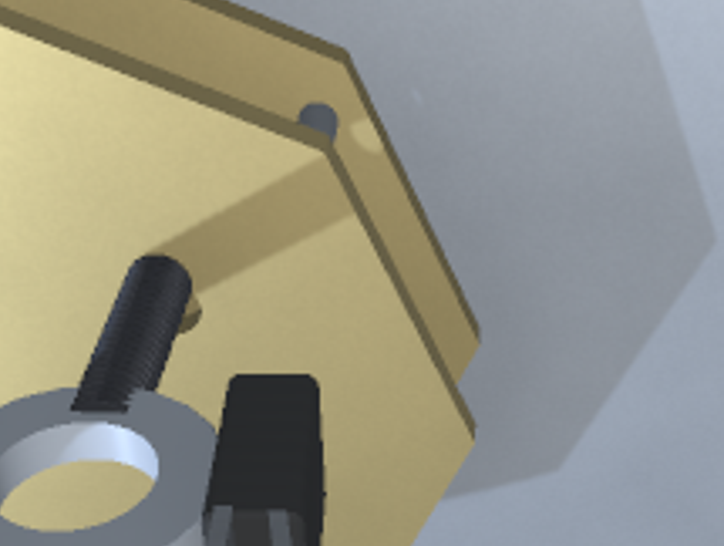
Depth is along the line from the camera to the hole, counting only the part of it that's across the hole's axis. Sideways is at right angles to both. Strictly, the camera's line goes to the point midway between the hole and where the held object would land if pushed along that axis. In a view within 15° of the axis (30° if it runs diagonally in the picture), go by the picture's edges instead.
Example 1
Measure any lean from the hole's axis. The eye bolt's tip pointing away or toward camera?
away
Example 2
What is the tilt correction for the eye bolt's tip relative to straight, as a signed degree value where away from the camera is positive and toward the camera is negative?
-4°
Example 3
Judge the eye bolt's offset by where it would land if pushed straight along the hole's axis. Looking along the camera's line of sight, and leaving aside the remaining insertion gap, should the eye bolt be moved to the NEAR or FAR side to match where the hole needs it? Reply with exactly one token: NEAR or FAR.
FAR
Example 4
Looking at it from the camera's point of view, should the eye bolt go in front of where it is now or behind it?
behind
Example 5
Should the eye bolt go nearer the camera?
No
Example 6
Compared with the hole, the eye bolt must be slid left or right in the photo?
Right
